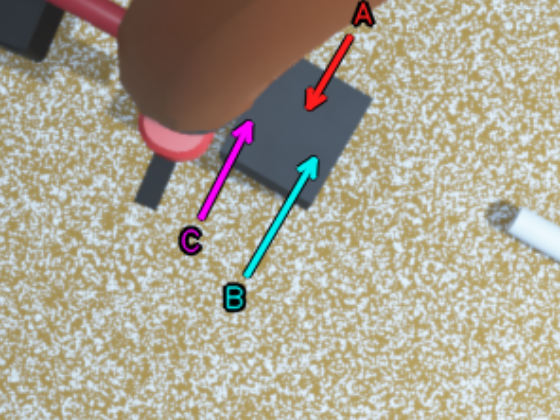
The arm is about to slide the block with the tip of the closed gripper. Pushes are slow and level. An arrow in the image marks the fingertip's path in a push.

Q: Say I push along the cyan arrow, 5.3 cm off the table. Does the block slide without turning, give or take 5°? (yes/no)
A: no
